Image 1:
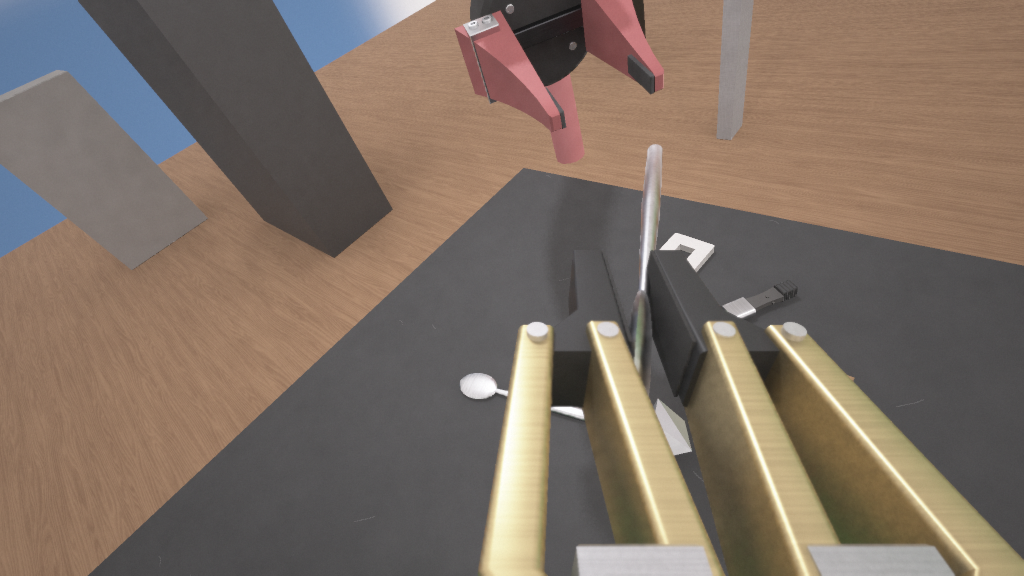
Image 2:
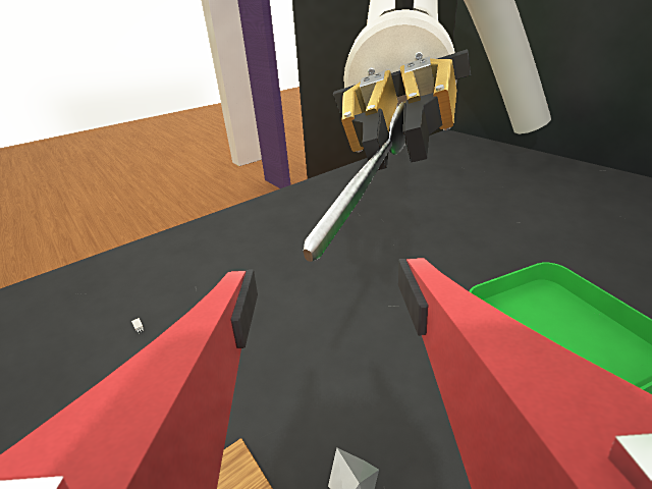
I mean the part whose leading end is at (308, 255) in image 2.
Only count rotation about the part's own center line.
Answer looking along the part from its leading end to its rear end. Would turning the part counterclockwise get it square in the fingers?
yes
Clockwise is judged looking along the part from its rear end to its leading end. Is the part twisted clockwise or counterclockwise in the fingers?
counterclockwise
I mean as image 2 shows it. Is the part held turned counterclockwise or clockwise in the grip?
clockwise
